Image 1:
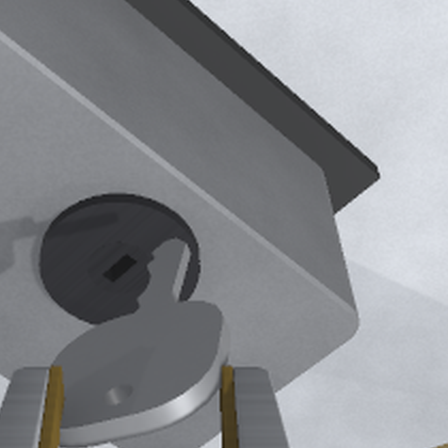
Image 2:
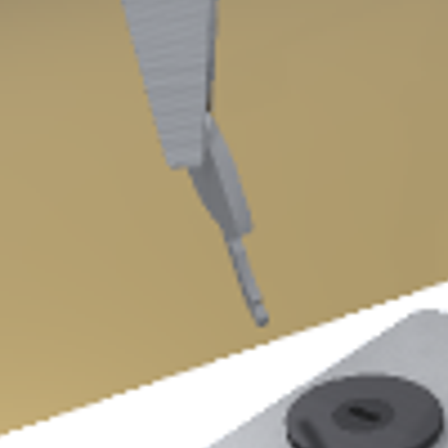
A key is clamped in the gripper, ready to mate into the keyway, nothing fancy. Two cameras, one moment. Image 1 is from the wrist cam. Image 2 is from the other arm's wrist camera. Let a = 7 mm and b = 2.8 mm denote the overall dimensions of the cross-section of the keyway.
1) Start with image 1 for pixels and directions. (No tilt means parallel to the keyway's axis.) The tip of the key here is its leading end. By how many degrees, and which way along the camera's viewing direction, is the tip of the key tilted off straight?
10° away from the camera
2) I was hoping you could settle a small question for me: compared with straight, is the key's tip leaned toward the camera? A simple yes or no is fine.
No
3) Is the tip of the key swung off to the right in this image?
Yes.
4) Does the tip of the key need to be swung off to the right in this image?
No.
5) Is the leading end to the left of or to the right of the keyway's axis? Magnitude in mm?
9.3 mm right
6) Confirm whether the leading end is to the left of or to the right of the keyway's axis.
Right
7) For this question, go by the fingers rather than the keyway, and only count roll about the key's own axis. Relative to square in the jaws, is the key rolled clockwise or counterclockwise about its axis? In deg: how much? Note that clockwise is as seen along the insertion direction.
21 deg counterclockwise
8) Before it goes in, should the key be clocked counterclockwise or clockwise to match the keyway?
counterclockwise
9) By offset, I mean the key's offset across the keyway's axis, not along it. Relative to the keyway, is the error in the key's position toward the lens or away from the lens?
Toward the lens
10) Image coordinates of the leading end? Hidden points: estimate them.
(173, 244)
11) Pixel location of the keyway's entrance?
(119, 268)
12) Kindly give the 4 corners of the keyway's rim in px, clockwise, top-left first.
(101, 274), (126, 253), (137, 261), (113, 282)
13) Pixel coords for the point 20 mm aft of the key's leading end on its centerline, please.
(153, 307)
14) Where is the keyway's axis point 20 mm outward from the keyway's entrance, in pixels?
(114, 341)
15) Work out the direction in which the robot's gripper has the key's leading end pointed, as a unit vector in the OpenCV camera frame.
[0.15, -0.38, 0.91]
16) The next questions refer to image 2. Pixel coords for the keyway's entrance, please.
(363, 414)
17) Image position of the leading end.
(261, 323)
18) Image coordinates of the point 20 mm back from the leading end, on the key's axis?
(233, 238)
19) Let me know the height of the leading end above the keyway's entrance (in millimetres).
16.3
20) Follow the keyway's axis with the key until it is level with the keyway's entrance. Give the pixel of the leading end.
(270, 395)
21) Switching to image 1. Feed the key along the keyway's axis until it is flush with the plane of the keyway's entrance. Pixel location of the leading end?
(173, 189)
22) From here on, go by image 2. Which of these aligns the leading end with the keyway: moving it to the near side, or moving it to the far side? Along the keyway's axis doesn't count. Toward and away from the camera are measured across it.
Near side
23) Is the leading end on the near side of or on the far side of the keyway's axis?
Far side
